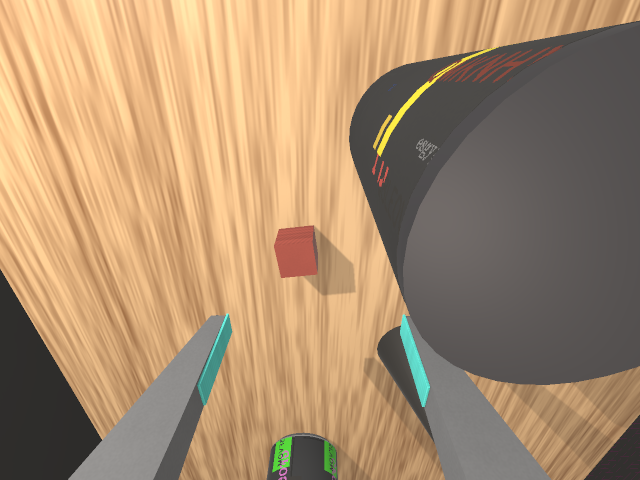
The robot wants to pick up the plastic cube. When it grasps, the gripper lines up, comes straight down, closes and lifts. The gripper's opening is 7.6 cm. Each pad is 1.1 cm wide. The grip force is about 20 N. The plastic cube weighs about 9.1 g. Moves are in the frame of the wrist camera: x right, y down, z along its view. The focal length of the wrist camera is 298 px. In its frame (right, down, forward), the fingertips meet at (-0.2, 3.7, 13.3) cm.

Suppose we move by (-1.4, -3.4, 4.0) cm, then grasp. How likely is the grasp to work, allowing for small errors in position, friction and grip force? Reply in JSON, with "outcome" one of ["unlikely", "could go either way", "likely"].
{"outcome": "likely"}
